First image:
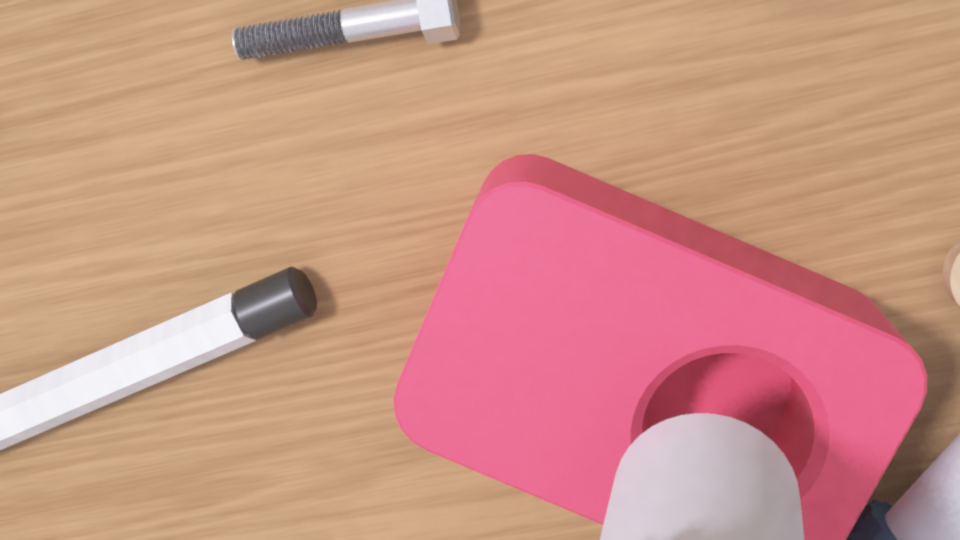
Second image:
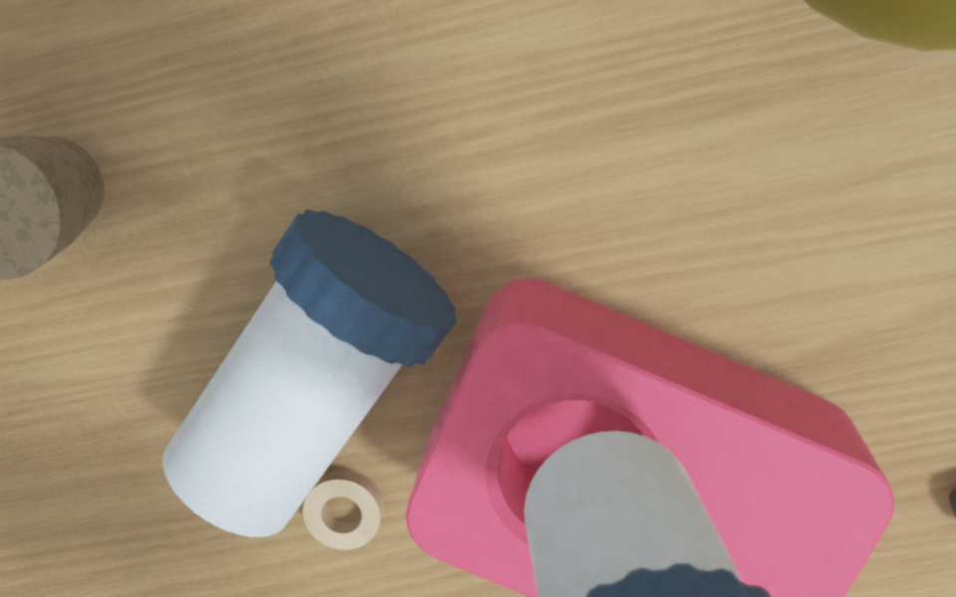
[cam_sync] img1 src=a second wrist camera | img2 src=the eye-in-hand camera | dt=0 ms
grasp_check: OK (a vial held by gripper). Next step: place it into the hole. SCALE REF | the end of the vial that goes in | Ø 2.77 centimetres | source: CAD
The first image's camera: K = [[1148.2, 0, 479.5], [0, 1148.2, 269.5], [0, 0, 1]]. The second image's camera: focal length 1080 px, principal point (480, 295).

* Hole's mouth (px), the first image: (729, 438)
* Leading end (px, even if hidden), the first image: (705, 495)
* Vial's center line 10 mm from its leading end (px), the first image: (703, 526)
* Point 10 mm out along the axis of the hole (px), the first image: (736, 463)
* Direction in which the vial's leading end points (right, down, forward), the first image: [0.22, -0.26, 0.94]
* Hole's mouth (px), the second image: (575, 478)
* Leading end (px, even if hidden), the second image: (608, 507)
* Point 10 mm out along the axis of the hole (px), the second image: (575, 504)
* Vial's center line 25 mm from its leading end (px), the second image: (636, 591)
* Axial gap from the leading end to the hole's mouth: 15.7 mm
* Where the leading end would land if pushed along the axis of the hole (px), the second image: (606, 464)
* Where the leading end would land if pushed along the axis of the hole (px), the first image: (695, 453)

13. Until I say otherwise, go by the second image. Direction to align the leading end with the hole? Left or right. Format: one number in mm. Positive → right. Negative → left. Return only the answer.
-5.4

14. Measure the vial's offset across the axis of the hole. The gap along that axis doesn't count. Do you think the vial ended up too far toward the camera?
Yes

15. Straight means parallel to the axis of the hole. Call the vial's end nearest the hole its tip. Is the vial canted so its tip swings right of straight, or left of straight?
Left
